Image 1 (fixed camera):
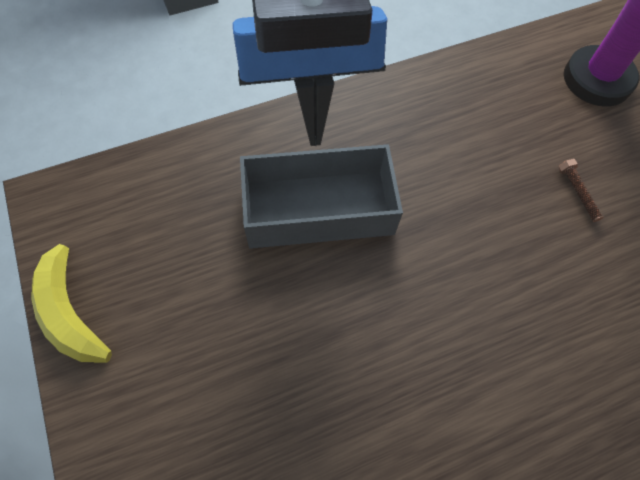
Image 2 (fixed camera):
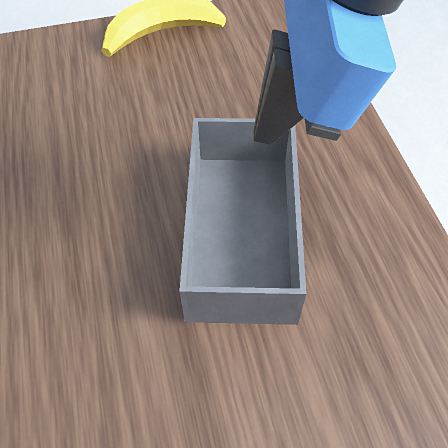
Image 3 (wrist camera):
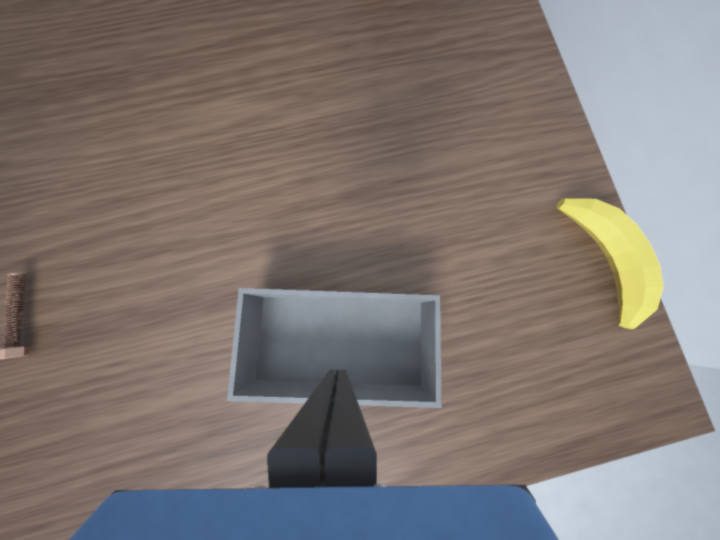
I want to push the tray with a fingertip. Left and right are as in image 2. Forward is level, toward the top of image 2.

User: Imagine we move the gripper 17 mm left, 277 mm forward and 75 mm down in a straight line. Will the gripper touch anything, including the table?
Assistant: No
